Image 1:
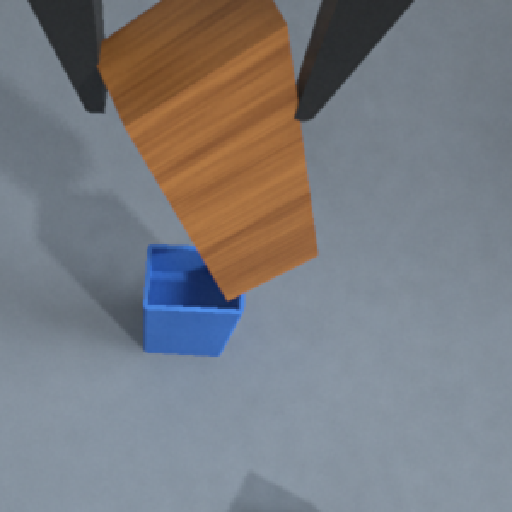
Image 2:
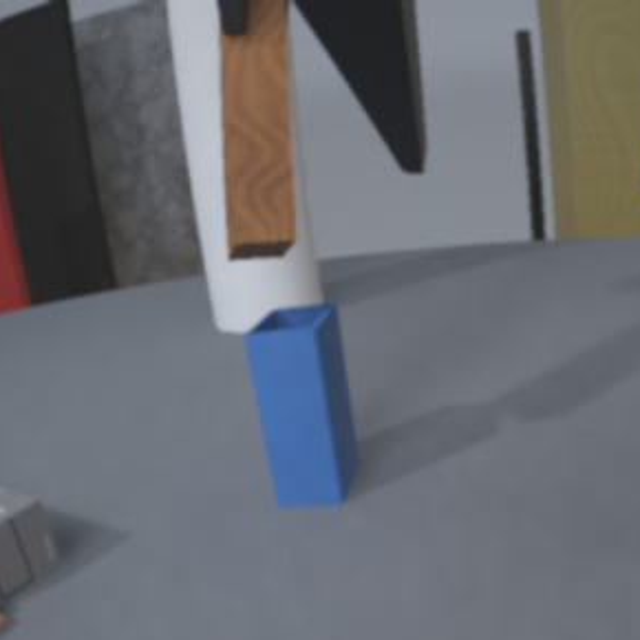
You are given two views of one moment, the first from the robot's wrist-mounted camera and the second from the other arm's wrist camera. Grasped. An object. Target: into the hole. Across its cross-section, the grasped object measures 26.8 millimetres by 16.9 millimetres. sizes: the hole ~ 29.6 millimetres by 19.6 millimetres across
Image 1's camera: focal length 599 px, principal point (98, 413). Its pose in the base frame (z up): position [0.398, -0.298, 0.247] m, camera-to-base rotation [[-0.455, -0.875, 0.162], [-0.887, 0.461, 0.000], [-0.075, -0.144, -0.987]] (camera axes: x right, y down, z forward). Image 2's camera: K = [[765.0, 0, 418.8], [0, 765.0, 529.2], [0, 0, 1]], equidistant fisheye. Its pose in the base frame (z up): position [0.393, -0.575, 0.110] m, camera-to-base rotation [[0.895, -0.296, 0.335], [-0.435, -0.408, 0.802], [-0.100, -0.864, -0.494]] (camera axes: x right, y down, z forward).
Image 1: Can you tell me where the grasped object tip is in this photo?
(259, 254)
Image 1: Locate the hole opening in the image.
(195, 278)
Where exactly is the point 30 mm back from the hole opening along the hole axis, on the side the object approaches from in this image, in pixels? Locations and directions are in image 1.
(204, 238)
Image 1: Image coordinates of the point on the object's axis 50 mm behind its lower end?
(225, 160)
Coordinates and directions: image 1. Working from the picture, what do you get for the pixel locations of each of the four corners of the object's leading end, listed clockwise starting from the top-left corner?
(205, 252), (292, 206), (318, 255), (227, 301)
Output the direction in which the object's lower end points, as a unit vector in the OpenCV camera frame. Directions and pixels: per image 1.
[0.39, 0.15, 0.91]
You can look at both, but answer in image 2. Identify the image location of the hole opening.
(292, 317)
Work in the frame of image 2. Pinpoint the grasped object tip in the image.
(260, 251)
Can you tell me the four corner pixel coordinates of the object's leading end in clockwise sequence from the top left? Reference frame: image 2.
(234, 243), (297, 240), (283, 257), (227, 261)
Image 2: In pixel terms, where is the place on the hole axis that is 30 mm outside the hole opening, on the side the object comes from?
(277, 223)
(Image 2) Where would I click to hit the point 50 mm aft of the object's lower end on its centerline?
(252, 90)
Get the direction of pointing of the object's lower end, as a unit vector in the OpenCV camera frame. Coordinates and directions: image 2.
[0.07, 0.98, 0.19]
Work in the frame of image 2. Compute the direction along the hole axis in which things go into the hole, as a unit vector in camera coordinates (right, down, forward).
[0.10, 0.86, 0.49]
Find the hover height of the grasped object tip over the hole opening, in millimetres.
24.5 mm
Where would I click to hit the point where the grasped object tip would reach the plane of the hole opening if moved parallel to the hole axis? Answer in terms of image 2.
(273, 332)
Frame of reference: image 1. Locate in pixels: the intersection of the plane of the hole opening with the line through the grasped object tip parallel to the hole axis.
(245, 284)
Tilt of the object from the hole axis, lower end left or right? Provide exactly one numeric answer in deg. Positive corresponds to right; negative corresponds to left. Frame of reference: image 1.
18
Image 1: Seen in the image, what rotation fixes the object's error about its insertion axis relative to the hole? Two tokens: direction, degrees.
clockwise 25
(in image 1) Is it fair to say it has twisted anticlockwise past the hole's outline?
Yes
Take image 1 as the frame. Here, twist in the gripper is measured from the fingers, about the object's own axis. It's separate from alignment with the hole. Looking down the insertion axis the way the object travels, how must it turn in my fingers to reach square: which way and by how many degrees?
Clockwise, 27 degrees
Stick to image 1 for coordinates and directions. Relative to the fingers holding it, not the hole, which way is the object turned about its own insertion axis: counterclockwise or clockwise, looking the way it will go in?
Counterclockwise
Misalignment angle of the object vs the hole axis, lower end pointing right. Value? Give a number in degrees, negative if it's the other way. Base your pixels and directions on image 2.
-5
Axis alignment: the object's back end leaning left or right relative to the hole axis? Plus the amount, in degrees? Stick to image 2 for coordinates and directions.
right, 5 degrees
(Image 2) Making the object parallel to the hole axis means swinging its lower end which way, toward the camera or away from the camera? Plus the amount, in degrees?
away, 18 degrees
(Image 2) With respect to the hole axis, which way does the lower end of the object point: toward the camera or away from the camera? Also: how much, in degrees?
toward, 18 degrees
